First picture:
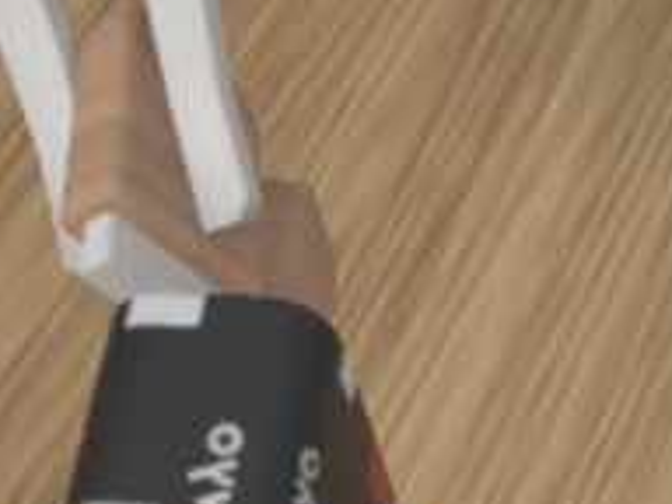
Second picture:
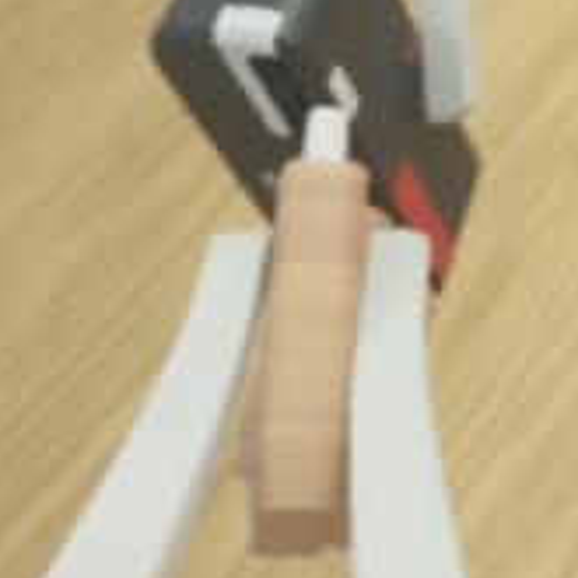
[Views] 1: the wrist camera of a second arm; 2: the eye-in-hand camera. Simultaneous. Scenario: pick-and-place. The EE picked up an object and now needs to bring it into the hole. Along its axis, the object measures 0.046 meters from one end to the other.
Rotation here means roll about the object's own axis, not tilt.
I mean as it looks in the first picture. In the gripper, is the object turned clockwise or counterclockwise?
counterclockwise

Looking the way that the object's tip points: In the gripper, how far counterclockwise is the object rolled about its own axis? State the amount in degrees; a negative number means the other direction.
-11
